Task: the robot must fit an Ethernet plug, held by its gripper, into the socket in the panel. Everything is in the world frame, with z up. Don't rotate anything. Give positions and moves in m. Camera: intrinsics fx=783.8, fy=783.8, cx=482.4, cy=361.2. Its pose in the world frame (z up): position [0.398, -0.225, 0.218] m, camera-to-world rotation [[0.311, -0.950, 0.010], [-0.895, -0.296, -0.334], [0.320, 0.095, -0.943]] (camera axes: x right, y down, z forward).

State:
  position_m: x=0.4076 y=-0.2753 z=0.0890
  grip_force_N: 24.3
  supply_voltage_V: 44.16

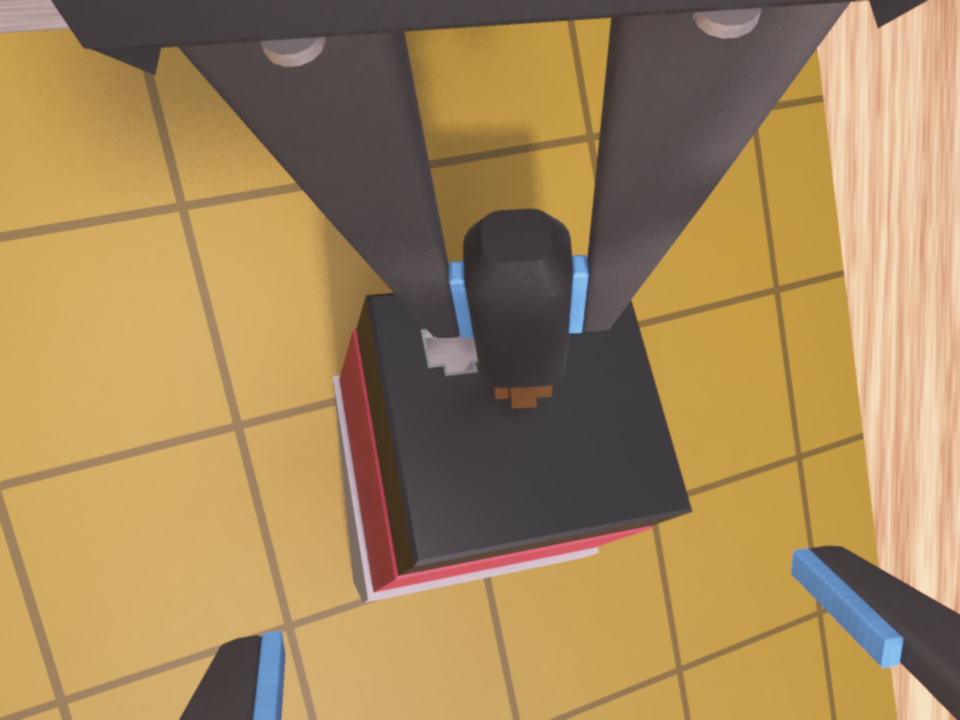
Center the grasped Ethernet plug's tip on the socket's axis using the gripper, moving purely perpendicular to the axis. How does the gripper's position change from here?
x=0.0045 y=0.0148 z=-0.0049
